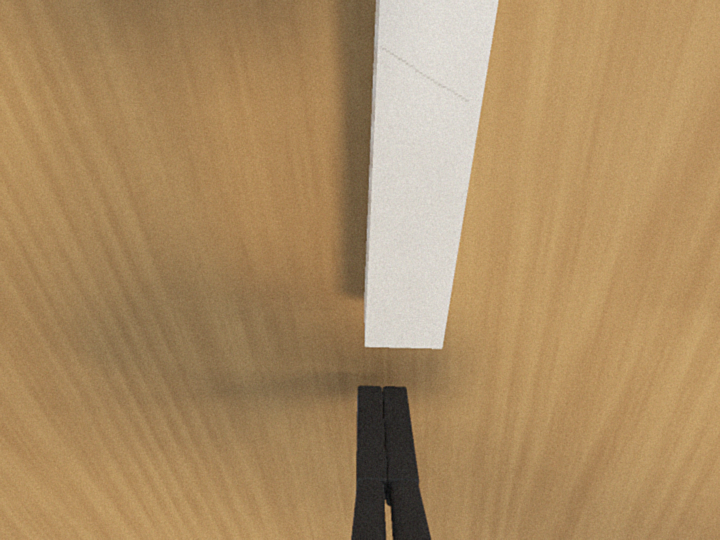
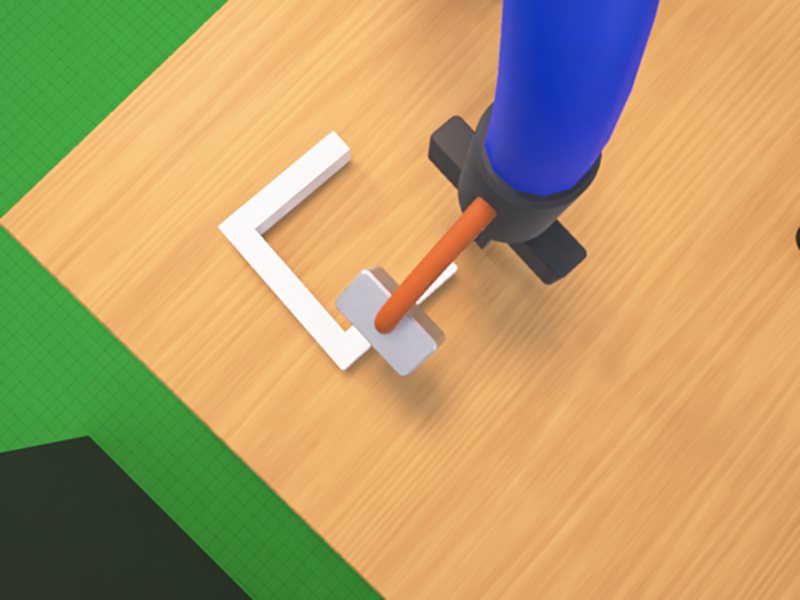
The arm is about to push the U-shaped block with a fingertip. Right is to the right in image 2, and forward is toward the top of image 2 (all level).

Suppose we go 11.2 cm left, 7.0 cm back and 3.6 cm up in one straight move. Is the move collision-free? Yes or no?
No
